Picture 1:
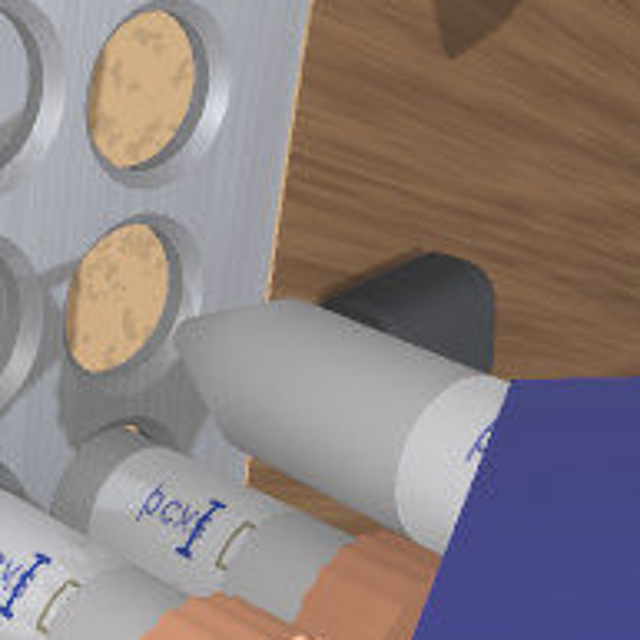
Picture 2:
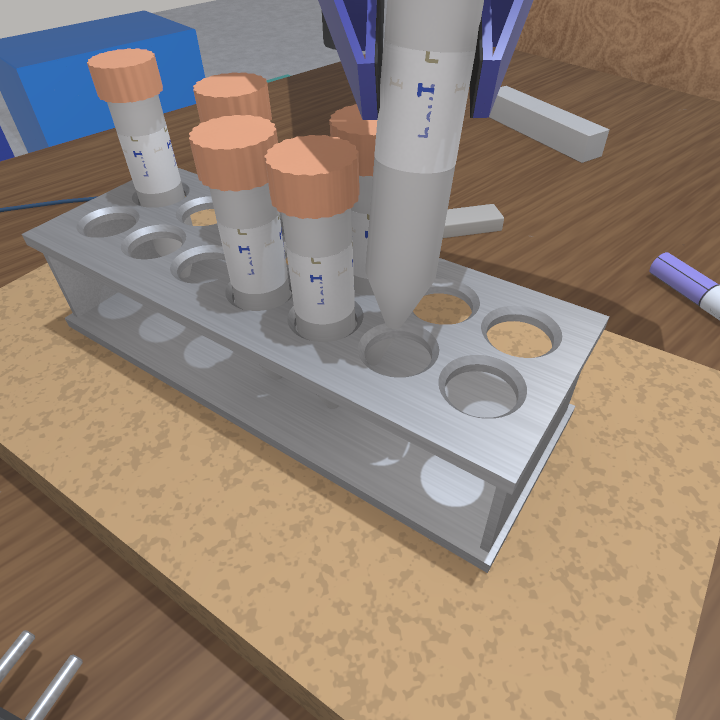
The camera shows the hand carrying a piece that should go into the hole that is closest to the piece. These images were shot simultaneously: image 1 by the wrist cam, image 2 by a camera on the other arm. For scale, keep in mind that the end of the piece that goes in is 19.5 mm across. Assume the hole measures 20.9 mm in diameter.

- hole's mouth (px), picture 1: (135, 306)
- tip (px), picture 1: (188, 335)
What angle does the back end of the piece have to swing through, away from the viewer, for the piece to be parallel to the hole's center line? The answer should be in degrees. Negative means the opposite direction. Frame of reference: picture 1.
+7.1
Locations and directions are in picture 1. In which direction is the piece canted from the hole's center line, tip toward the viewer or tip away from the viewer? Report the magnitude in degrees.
away, 7.1°
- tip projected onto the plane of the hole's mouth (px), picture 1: (139, 315)
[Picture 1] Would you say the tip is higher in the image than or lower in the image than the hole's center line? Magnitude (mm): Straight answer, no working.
lower, 0.9 mm
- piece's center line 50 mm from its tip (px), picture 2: (415, 152)
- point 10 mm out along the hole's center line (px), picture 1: (187, 327)
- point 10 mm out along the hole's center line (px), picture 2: (399, 323)
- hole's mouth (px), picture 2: (398, 348)
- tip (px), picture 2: (393, 324)
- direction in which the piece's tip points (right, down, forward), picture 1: [-0.79, -0.29, 0.54]
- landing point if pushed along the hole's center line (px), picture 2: (393, 348)
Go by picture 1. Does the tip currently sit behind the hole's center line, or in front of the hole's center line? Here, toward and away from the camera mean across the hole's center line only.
behind
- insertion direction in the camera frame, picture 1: [-0.86, -0.29, 0.42]
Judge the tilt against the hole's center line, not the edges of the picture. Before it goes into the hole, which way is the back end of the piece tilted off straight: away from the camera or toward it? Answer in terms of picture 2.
The back end is tilted 5.7° away from the camera.
